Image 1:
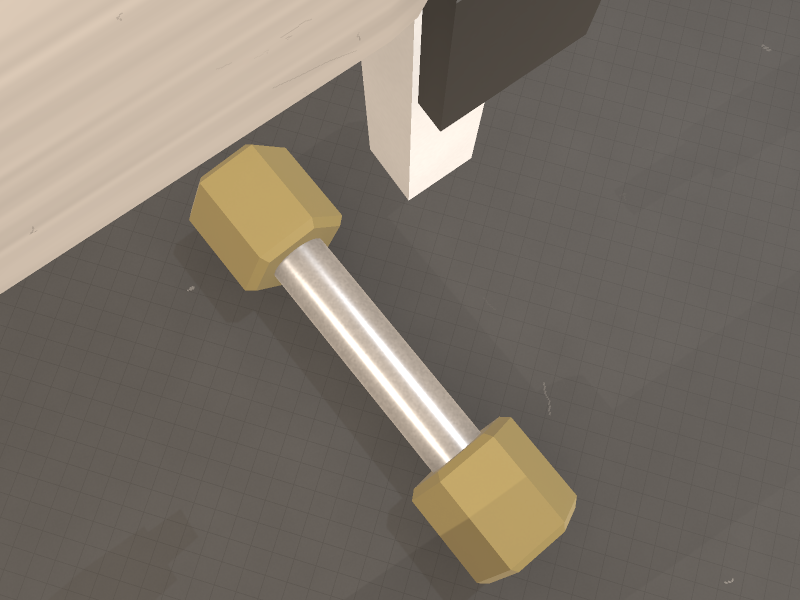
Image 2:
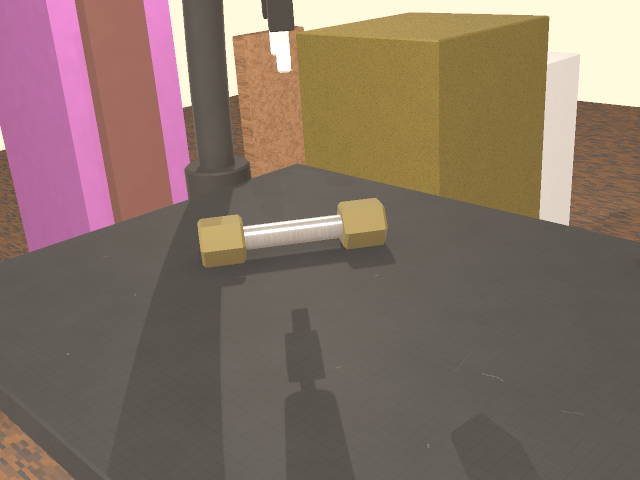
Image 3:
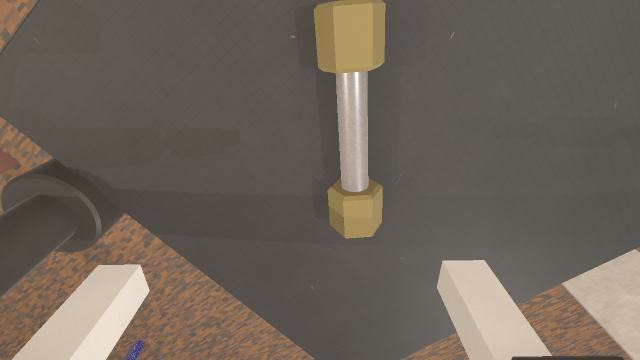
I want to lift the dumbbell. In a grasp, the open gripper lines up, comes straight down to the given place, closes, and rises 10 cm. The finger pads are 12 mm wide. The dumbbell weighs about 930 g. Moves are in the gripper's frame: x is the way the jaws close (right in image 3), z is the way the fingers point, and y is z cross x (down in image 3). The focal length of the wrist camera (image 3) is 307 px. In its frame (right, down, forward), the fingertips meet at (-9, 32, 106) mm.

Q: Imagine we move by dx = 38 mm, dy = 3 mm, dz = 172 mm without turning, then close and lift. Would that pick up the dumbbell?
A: Yes
